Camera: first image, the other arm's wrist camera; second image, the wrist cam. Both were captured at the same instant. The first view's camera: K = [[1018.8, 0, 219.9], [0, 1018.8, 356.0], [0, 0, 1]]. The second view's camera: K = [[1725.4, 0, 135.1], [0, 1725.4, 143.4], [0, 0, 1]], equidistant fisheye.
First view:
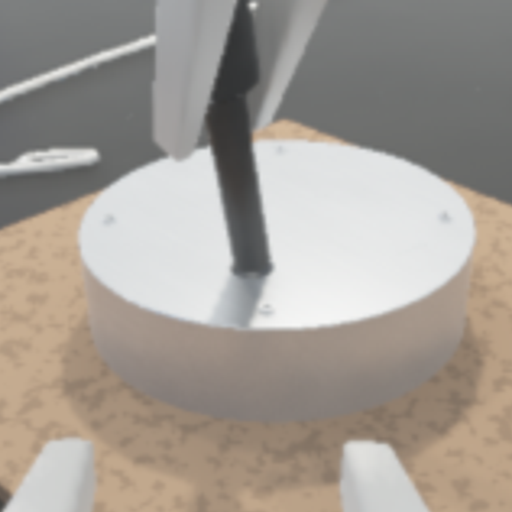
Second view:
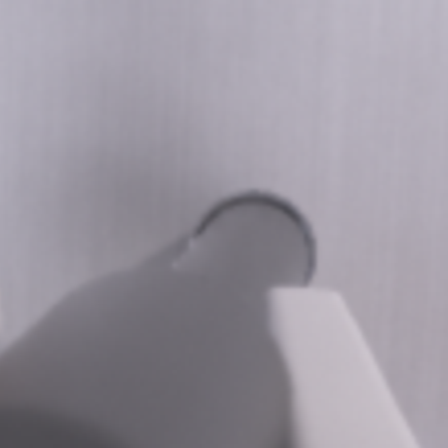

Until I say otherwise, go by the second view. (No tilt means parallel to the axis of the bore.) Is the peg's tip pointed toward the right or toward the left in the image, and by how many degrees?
Toward the right, 11.0°
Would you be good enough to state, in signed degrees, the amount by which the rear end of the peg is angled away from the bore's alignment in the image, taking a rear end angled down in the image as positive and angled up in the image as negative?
+1.6°
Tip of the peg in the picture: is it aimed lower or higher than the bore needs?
higher
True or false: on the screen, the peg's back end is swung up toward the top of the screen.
False
